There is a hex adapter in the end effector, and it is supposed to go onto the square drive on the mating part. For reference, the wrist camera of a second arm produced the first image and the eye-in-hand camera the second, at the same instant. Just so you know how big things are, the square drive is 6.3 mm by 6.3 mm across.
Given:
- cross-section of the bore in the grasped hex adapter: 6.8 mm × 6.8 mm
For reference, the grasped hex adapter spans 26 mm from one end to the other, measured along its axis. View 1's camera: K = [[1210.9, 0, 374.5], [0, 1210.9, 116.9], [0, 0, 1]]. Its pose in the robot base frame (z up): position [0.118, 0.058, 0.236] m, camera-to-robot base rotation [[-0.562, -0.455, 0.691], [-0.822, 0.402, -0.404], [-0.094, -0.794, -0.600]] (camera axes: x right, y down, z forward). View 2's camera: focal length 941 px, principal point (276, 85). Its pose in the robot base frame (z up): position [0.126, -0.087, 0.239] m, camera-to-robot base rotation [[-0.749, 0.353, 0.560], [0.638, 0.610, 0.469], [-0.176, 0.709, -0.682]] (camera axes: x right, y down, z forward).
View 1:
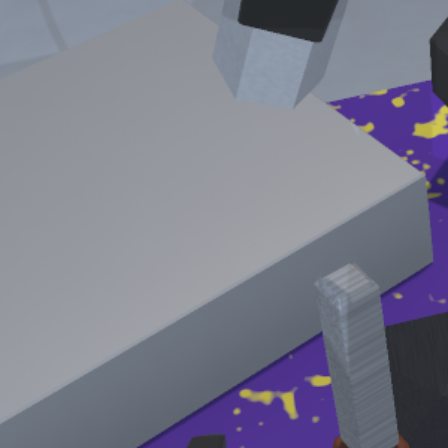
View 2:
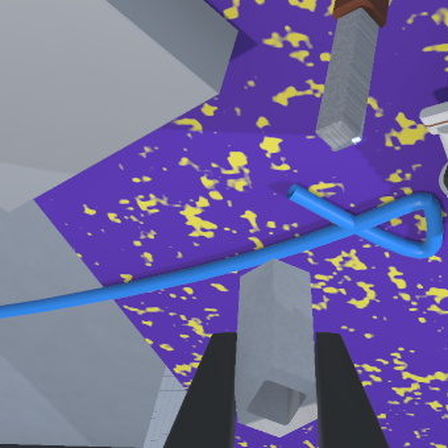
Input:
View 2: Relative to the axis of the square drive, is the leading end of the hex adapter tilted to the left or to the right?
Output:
Left
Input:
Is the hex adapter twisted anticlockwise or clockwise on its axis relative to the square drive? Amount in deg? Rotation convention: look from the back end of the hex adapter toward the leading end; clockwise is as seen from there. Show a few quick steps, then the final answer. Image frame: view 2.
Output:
Across its leading end, its midline runs from (242, 276) to (309, 302)
Matched to the square drive, that would run from (252, 265) to (299, 313)
So it's rolled about 26° anticlockwise
=> 26 deg anticlockwise
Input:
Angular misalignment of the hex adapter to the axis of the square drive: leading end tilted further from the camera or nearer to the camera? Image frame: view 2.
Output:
Further
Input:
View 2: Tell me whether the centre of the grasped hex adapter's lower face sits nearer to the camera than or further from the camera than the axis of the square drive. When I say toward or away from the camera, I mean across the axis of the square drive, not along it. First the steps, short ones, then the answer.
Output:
View 2: leading end at (276, 289), square drive at (337, 140)
View 1: leading end at (267, 69), square drive at (345, 280)
Let g be the gap along the axis, d the offset away from view 2's camera, and s the offset to the right in view 2
s ≈ -5.6 mm
In view 2 it looks 26.6 mm out along the axis: 0.76 g + 0.65 d + 0.01 s = 26.6
In view 1 it looks -5.4 mm across the axis (right is positive): -0.95 d - 0.31 s = -5.4
Solving: g = 28.6 mm, d = 7.5 mm
=> Further
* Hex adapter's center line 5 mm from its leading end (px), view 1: (275, 41)
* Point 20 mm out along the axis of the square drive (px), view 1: (327, 159)
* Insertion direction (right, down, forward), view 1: [0.09, 0.79, 0.60]
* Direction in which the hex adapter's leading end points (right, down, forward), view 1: [-0.24, 0.64, 0.73]
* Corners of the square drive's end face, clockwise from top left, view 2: (317, 136), (340, 126), (357, 143), (335, 152)
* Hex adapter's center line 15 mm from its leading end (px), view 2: (276, 350)
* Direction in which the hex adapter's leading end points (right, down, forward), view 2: [0.00, -0.43, 0.90]
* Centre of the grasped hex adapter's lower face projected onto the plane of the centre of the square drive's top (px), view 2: (303, 159)
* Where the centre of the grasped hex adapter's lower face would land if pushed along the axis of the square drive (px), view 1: (299, 246)
